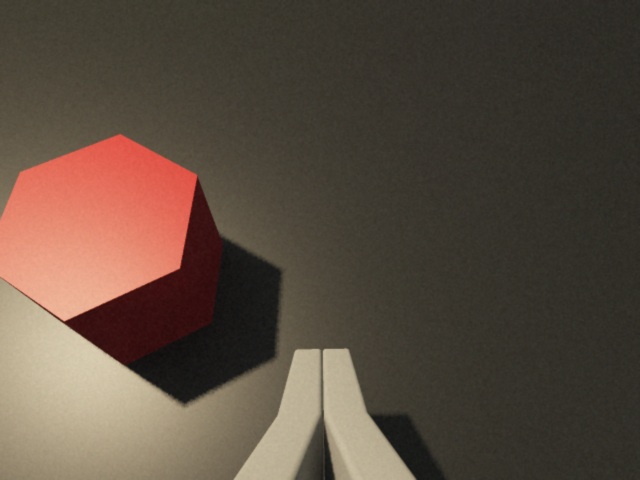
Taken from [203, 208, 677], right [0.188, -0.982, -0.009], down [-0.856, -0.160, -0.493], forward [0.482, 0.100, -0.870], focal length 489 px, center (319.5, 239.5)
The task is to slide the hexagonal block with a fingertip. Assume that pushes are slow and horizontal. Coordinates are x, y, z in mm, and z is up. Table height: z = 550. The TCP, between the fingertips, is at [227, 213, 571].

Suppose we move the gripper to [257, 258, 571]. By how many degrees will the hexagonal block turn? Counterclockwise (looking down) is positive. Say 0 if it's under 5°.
14
